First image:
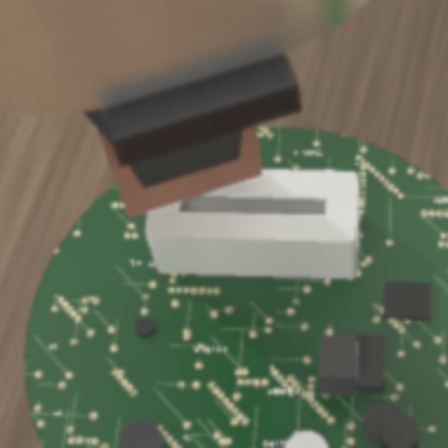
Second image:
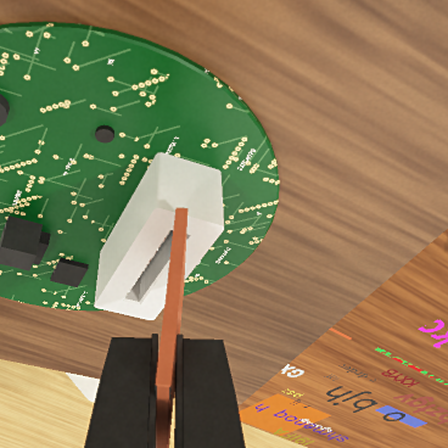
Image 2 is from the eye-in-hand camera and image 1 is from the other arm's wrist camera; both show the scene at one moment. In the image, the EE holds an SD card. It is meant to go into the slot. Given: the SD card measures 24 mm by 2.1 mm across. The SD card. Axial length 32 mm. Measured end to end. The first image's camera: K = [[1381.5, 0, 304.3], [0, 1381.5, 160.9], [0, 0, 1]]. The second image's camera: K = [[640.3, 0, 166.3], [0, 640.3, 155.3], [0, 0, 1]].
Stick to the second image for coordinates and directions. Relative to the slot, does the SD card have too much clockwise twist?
No.

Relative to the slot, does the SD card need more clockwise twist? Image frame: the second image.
Yes.

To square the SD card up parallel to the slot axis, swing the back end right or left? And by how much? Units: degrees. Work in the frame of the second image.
5° right

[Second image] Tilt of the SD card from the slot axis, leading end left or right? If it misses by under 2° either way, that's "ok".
Right

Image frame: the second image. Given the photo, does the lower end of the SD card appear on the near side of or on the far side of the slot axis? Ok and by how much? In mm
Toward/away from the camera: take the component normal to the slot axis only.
8.8 mm to the near side

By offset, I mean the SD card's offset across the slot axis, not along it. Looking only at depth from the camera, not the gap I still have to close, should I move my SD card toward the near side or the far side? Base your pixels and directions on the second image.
Toward the far side.
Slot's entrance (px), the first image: [252, 203]
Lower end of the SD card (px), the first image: [194, 191]
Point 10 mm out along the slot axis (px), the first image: [247, 173]
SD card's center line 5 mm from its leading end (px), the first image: [191, 179]
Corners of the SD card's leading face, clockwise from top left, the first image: [125, 207], [258, 165], [262, 176], [128, 218]
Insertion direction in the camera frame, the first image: [0.05, 0.52, 0.85]
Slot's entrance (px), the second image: [154, 270]
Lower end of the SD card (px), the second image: [180, 249]
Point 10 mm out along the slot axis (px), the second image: [152, 315]
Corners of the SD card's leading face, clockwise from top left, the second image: [175, 206], [188, 207], [184, 286], [173, 285]
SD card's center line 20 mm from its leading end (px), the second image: [170, 348]
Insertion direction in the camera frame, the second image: [0.02, -0.71, 0.71]
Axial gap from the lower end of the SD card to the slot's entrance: 1.4 mm
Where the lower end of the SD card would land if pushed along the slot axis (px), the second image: [180, 243]
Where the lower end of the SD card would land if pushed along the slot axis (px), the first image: [195, 196]
